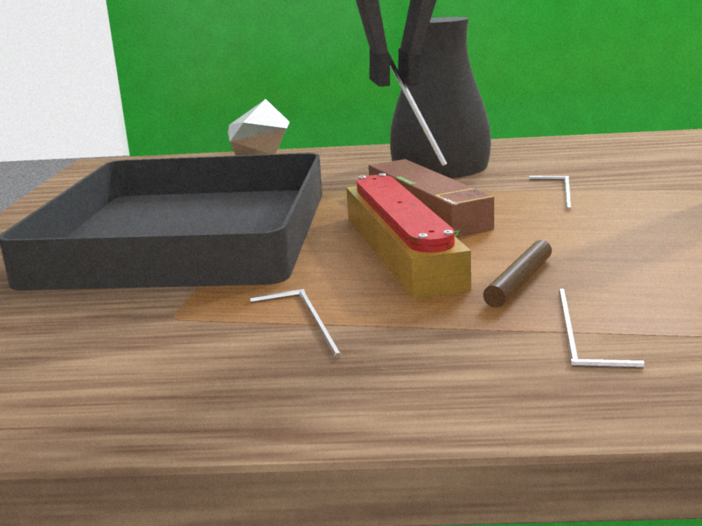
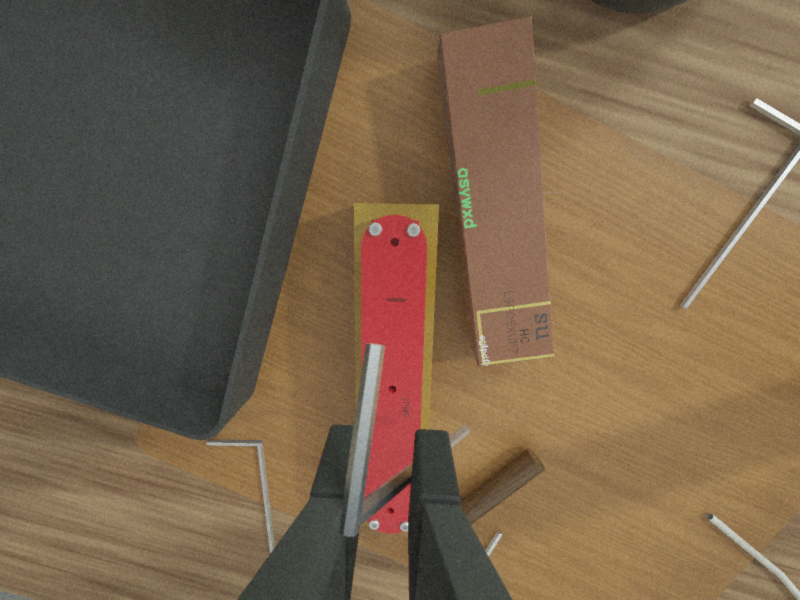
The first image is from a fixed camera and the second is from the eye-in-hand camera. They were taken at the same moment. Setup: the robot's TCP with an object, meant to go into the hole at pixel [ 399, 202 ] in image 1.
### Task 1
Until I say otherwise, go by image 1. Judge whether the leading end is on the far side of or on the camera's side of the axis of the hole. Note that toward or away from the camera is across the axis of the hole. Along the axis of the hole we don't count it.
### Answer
Far side
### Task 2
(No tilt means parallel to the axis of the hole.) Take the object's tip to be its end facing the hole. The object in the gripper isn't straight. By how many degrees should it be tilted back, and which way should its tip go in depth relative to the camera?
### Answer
14°, tip away from the camera
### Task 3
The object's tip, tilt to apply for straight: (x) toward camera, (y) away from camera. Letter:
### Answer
y
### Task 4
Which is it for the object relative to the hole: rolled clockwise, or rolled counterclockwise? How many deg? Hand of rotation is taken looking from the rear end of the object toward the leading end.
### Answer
Can't tell exactly from this view: somewhere between 29 deg clockwise and 3 deg counterclockwise. I'd look again from closer, or from another side.
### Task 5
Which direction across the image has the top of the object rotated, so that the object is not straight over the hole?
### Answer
Left
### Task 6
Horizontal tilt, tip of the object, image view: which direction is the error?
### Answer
Right
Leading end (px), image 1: [444, 165]
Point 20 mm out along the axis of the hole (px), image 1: [398, 170]
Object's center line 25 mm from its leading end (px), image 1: [425, 128]
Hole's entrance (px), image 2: [392, 389]
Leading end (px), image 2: [465, 429]
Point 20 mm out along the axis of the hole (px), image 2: [388, 415]
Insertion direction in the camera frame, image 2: [0.05, -0.24, 0.97]
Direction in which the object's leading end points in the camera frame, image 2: [0.39, 0.14, 0.91]
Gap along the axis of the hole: 21 mm
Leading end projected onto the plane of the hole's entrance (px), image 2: [459, 399]
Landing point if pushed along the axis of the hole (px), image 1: [445, 198]
